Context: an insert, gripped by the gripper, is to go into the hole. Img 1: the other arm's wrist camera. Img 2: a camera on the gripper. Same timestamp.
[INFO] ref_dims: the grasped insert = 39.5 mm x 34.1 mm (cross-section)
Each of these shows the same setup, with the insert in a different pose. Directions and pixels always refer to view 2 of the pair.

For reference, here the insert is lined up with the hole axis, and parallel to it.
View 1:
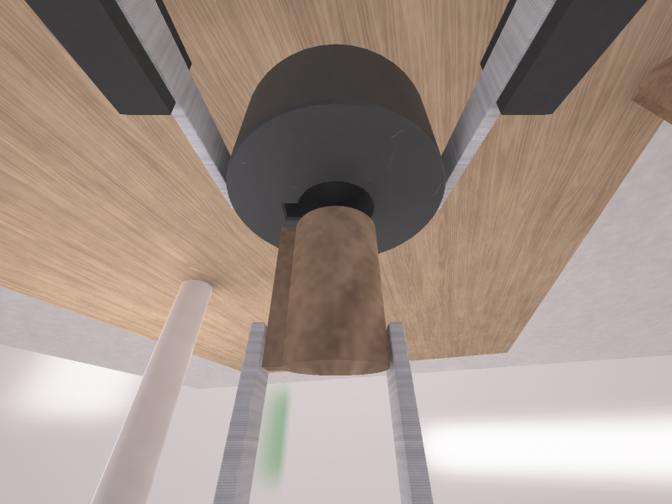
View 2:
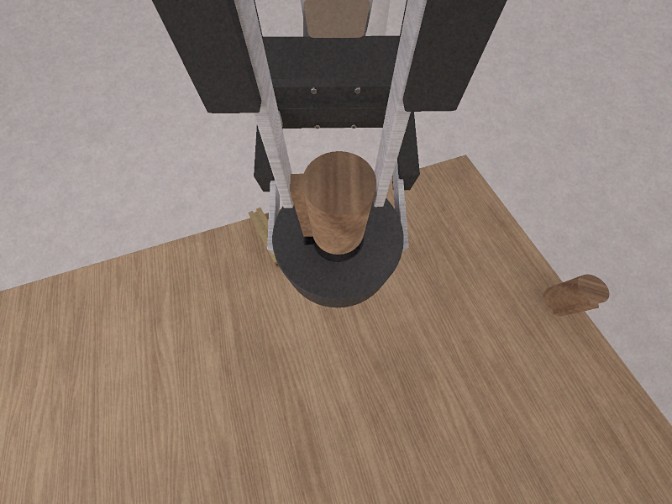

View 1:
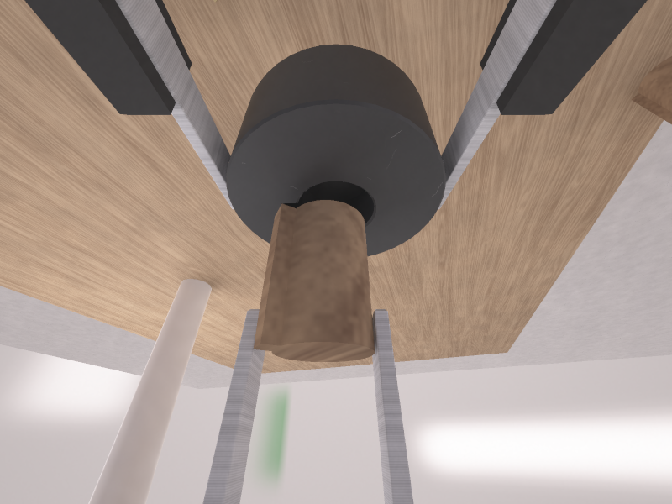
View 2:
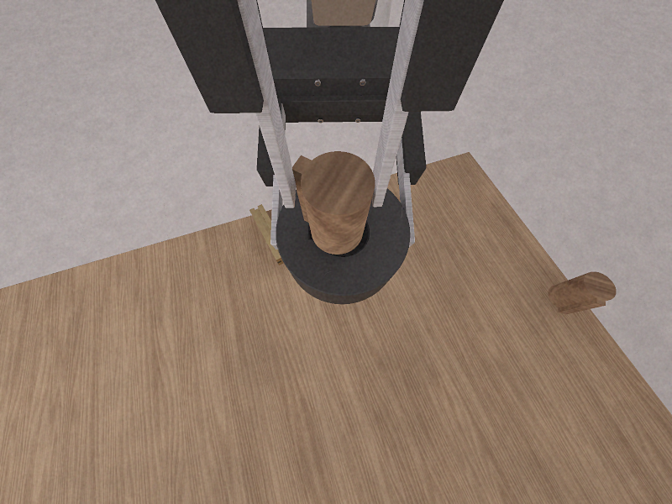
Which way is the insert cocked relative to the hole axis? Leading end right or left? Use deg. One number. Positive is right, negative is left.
0
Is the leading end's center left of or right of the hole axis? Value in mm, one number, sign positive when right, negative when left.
-3.9
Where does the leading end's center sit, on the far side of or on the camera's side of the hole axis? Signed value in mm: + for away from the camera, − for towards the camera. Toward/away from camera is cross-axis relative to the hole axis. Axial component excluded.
-2.2
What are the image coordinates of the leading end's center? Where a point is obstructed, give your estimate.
(337, 229)
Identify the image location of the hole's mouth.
(342, 231)
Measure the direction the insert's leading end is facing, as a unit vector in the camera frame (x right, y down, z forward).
[0.00, 0.33, 0.94]
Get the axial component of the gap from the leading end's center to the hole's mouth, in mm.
6.9 mm

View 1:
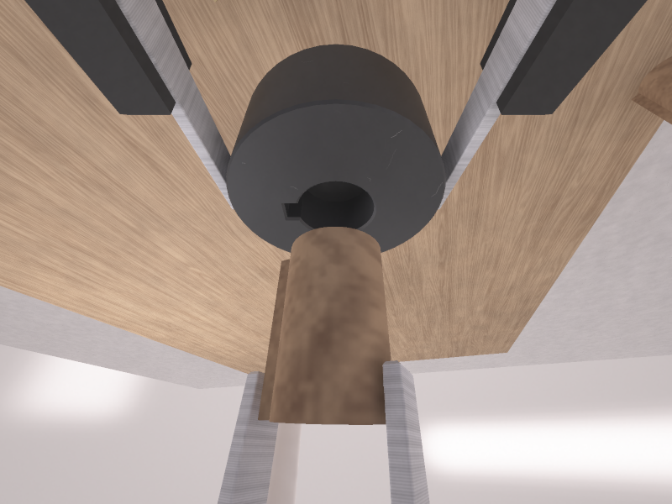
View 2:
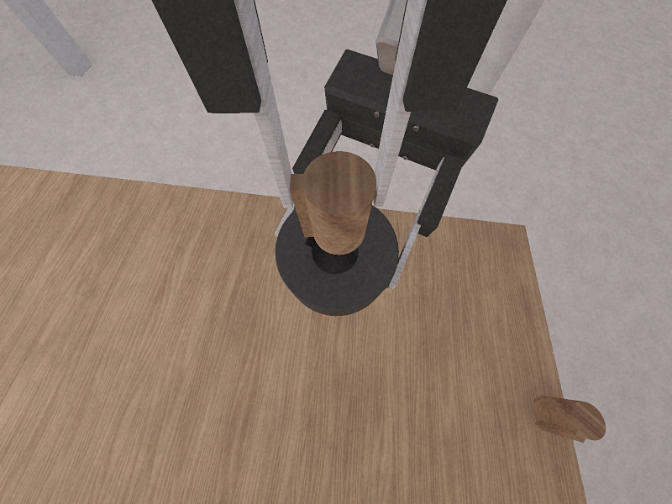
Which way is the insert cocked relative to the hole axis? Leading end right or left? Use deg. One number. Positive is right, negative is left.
+1
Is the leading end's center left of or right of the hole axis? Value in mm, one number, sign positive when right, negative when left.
+2.2
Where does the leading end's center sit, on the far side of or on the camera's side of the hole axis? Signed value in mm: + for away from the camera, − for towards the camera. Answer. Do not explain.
+4.7
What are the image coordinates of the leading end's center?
(339, 230)
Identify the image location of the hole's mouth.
(335, 250)
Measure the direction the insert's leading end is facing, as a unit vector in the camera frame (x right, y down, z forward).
[0.01, 0.34, 0.94]
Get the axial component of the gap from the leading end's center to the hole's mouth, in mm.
25.7 mm

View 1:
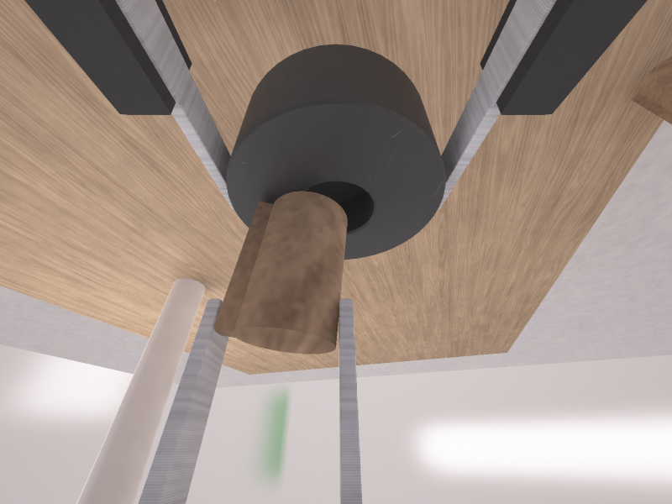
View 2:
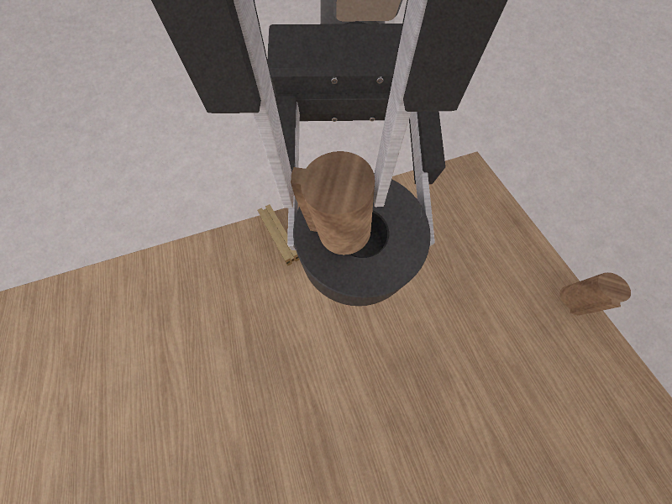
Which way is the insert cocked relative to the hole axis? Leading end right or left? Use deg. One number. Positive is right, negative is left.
+5
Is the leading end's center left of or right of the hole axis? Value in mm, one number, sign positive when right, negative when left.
-11.4
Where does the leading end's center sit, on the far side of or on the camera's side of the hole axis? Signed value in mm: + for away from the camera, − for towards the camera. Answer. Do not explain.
-2.6
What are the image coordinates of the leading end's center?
(344, 230)
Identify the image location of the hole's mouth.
(361, 231)
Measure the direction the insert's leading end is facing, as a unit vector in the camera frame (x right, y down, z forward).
[0.09, 0.34, 0.94]
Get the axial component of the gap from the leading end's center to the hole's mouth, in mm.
3.9 mm

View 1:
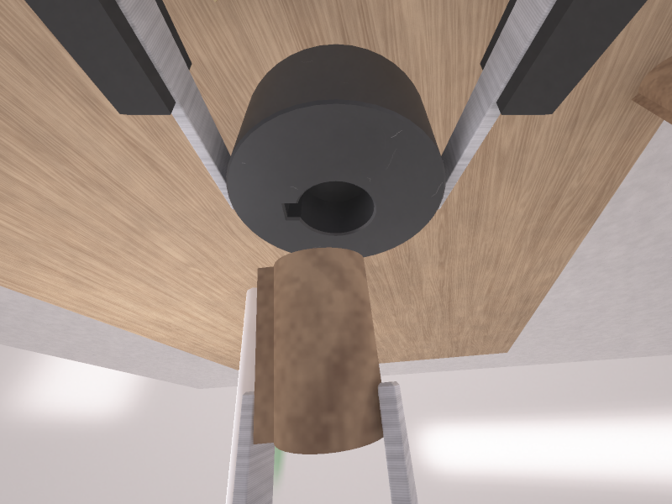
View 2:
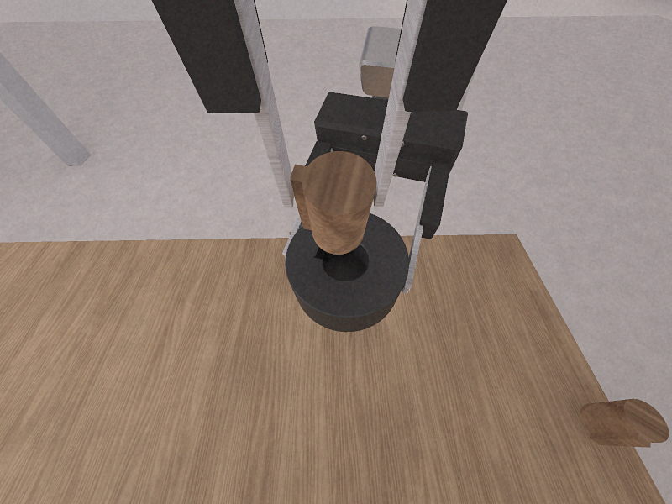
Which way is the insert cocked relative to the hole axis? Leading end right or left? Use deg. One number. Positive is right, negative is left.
-2
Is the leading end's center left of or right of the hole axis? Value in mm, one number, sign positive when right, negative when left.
-4.7
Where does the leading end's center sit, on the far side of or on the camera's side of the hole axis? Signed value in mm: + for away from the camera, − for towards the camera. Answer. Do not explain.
+5.3
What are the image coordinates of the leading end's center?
(338, 229)
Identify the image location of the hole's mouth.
(345, 258)
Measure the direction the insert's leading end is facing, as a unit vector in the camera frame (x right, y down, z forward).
[0.00, 0.33, 0.94]
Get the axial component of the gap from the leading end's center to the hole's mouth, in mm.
29.8 mm

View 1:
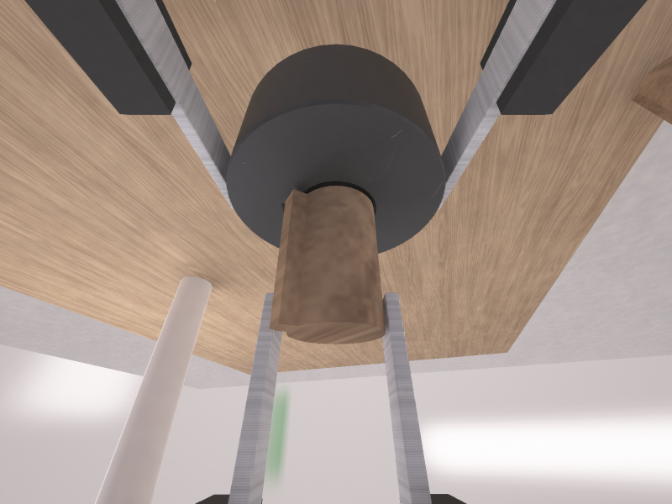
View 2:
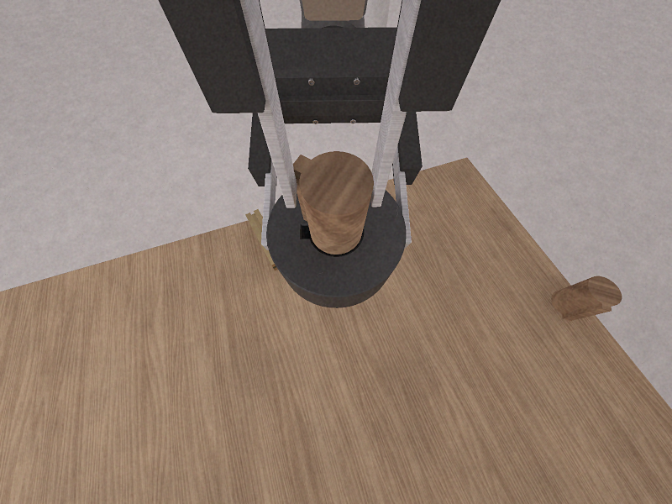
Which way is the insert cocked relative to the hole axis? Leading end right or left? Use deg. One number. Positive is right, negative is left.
0
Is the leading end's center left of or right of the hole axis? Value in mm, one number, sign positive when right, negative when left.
0.0
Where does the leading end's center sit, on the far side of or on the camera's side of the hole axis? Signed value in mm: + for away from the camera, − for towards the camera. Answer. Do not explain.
+0.2
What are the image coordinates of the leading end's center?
(336, 229)
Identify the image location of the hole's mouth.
(336, 230)
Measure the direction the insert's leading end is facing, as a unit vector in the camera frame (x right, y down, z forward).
[0.00, 0.33, 0.94]
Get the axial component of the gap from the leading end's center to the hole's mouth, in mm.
0.8 mm
